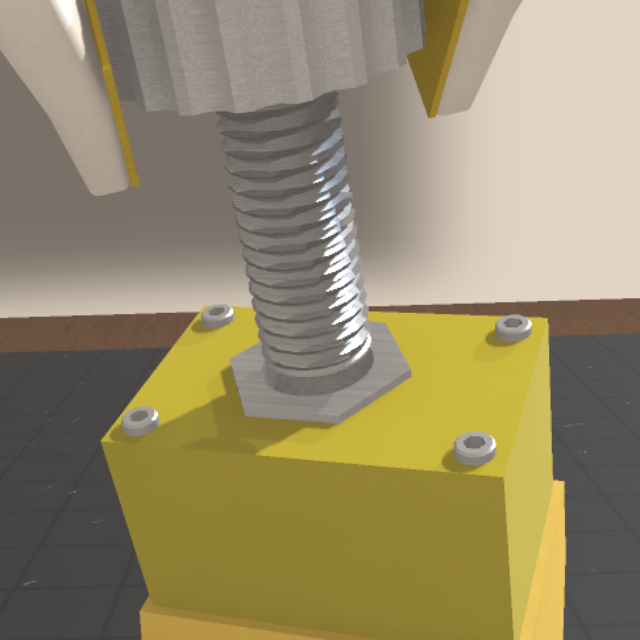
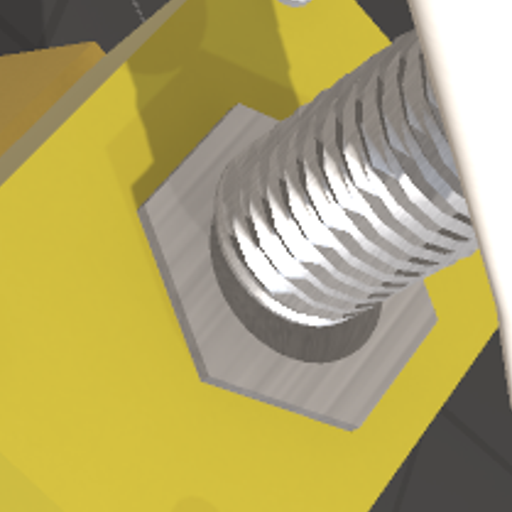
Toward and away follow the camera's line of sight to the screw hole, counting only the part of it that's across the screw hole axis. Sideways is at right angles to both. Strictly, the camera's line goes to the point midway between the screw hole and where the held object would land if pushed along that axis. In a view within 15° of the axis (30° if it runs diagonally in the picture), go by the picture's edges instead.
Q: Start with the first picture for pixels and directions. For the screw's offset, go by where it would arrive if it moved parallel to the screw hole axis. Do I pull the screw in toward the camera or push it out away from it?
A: Push it out away from the camera, 3.8 mm.
